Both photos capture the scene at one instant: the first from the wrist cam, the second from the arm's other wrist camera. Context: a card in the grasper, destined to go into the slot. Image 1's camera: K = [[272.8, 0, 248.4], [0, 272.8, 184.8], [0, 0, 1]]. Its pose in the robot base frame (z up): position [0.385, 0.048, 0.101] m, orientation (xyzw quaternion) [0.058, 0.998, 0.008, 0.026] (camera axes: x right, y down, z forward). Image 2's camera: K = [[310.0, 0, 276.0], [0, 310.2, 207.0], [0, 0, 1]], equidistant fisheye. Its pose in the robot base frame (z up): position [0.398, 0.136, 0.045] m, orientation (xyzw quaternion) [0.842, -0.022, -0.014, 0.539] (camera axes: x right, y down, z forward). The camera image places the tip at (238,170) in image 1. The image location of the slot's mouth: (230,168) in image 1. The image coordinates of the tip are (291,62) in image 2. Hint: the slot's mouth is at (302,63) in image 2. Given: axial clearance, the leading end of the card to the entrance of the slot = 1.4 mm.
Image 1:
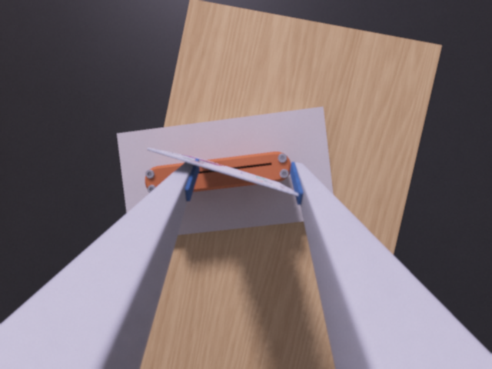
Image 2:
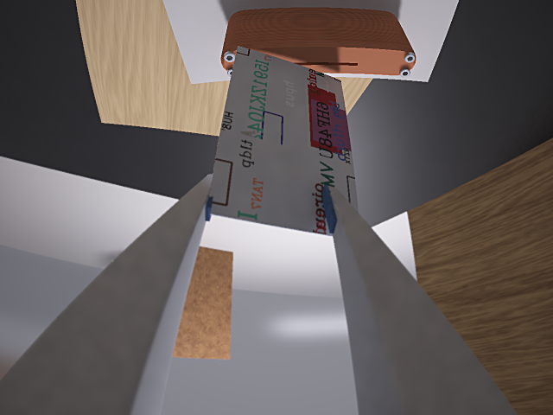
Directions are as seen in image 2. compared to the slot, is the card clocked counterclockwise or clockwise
clockwise
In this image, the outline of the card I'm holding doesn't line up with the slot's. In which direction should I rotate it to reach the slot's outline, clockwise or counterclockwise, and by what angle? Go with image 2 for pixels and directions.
Counterclockwise, 23.8°.
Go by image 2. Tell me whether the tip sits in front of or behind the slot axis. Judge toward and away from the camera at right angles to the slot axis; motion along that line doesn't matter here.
In front
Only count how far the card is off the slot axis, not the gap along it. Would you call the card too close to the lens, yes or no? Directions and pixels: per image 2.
Yes
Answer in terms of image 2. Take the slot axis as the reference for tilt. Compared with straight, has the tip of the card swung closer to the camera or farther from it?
farther
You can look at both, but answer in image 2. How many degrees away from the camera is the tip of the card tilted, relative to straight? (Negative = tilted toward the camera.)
2.7°
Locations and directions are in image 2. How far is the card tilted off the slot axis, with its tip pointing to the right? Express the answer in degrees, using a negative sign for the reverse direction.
1.6
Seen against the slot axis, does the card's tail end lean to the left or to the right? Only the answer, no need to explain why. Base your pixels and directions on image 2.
Left
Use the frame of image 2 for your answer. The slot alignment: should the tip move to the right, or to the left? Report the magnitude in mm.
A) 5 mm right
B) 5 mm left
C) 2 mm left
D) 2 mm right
A
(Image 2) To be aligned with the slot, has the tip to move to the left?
No
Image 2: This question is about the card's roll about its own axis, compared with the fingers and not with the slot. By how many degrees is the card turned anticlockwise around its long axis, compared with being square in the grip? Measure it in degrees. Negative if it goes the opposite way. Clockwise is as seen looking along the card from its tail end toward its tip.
-15.2
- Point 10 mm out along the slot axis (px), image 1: (228,168)
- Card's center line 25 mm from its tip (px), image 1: (235,171)
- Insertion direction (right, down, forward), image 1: [0.05, -0.02, 1.00]
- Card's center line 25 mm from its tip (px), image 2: (291,96)
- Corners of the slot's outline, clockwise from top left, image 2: (247,64), (356,63), (356,65), (248,67)
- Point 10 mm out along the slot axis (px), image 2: (303,76)
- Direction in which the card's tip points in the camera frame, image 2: [0.03, -0.89, 0.46]
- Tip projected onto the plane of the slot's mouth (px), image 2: (291,61)
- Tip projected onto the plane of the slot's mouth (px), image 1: (238,170)
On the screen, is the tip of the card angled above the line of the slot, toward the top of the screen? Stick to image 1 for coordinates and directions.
Yes
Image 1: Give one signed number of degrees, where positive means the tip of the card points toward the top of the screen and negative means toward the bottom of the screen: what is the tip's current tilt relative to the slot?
2.4
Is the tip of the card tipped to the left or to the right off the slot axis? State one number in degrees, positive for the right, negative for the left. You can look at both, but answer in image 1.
-2.0
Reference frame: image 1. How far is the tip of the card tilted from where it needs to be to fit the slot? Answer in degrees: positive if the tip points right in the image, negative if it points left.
-2.0°
